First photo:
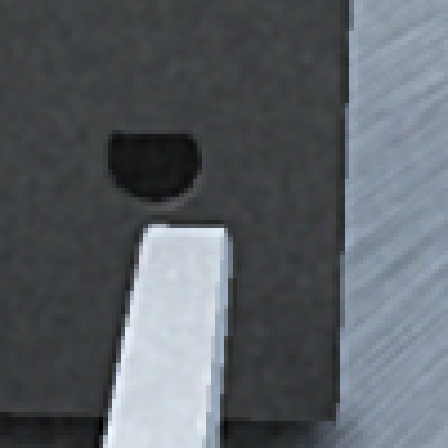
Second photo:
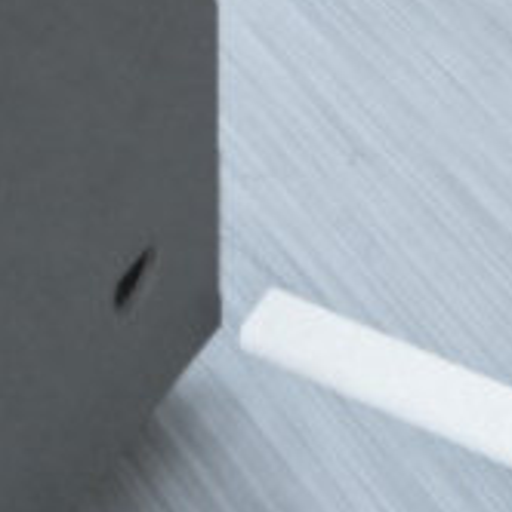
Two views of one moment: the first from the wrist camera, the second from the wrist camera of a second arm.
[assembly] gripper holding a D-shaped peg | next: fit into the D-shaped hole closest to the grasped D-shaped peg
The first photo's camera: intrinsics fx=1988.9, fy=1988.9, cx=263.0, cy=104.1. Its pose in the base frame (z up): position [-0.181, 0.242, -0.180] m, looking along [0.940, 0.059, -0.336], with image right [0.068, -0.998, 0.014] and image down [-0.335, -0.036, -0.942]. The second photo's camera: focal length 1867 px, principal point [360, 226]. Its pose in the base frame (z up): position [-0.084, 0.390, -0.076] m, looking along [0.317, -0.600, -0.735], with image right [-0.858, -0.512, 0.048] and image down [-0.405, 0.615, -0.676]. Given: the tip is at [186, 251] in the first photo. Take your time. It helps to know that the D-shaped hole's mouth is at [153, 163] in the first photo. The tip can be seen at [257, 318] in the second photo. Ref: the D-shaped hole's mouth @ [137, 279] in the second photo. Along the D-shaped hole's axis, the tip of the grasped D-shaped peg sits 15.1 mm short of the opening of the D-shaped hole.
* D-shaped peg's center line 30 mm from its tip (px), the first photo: [168, 389]
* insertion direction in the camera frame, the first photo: [0.03, -0.34, 0.94]
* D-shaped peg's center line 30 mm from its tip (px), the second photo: [469, 409]
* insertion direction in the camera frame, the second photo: [-0.88, -0.38, 0.30]
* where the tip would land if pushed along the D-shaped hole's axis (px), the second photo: [158, 273]
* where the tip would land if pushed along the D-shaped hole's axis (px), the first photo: [196, 193]

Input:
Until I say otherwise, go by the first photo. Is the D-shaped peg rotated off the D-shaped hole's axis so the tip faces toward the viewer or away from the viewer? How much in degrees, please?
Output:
away, 1°

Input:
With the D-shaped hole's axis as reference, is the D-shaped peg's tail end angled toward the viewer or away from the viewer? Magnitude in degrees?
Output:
toward, 1°

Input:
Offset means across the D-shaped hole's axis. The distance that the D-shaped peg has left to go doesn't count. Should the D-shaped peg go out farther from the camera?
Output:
No

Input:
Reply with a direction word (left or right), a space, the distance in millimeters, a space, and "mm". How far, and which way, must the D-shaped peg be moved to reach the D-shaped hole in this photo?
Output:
left 5.0 mm

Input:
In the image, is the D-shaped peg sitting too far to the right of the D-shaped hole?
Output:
Yes

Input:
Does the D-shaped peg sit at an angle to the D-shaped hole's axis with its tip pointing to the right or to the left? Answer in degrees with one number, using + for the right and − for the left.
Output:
-1

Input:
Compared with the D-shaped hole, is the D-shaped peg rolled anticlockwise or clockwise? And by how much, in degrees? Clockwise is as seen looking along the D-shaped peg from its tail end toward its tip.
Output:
0°
